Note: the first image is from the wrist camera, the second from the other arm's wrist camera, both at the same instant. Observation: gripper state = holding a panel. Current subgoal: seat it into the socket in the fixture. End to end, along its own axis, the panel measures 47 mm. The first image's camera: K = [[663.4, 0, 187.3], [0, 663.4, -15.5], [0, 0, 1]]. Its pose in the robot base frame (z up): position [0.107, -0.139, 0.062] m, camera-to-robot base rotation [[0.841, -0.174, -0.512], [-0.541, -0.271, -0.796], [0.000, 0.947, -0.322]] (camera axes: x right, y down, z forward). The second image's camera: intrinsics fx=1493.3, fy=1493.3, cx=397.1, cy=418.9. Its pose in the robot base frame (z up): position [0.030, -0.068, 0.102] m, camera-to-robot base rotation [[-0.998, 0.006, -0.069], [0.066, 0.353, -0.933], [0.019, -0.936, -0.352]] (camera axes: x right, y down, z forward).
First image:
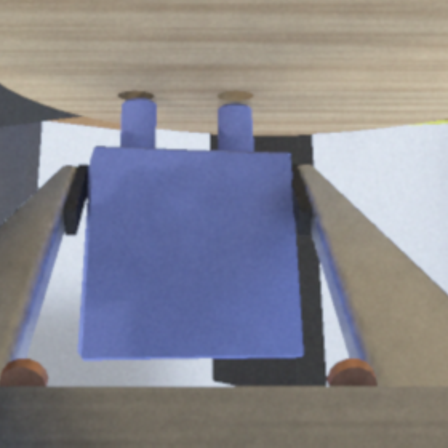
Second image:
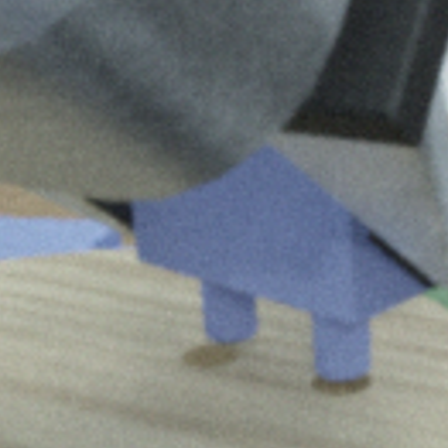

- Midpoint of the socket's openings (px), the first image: (185, 95)
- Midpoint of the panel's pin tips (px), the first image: (187, 104)
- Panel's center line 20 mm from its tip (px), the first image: (187, 203)
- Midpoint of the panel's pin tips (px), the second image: (286, 352)
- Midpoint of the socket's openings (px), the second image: (274, 369)
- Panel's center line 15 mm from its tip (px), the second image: (278, 245)
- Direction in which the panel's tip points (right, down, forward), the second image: [0.04, 0.90, 0.44]
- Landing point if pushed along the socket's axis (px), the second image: (286, 358)
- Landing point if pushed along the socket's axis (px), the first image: (187, 100)

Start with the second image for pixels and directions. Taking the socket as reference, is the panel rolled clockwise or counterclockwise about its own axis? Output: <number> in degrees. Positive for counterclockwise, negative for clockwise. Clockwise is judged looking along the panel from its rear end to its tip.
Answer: -11

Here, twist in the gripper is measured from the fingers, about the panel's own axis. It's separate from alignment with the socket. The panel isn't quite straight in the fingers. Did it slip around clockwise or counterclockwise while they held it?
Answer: It slipped around clockwise, 11 degrees.

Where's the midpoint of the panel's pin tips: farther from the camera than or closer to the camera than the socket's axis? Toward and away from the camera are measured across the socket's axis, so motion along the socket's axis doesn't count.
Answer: Farther
